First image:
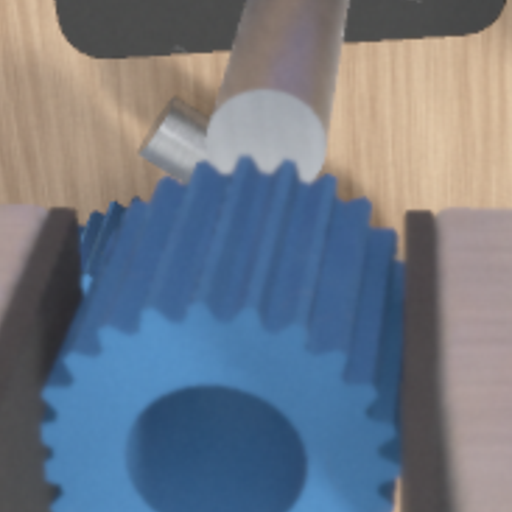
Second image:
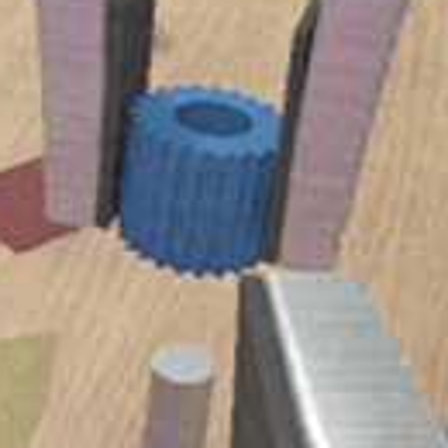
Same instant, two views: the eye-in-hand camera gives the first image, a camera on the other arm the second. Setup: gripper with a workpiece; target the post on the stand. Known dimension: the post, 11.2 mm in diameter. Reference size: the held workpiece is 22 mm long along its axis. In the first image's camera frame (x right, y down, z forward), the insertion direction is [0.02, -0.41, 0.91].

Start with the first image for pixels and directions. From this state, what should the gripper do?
Shift the workpiece 2.1 mm left and 2.1 mm towards the camera. Then guide it straight on.
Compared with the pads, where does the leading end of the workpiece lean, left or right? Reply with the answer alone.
Right
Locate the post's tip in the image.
(266, 144)
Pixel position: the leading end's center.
(258, 297)
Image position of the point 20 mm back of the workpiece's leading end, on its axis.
(220, 444)
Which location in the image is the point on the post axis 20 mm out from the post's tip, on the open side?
(243, 247)
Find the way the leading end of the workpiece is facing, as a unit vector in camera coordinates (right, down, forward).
[0.06, -0.43, 0.90]
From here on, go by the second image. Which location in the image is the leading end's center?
(192, 236)
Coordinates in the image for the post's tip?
(183, 363)
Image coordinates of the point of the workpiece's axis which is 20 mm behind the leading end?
(211, 130)
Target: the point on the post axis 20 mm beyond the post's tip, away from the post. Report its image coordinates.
(196, 265)
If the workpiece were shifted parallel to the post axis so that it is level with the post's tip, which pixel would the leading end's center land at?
(178, 353)
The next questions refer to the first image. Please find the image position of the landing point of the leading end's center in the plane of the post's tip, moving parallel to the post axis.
(284, 168)
